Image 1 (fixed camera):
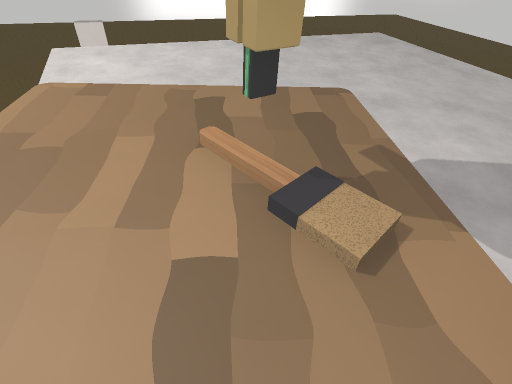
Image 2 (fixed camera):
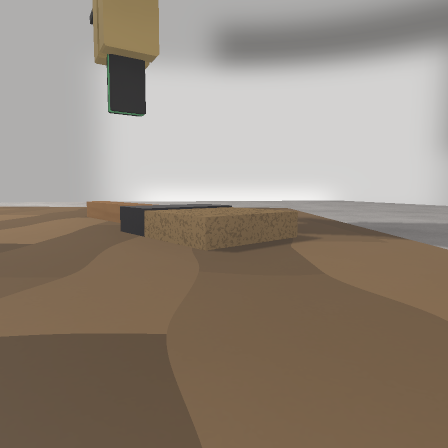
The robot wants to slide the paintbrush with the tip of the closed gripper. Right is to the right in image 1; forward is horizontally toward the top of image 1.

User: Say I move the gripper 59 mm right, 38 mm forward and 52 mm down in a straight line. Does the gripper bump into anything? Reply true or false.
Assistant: false
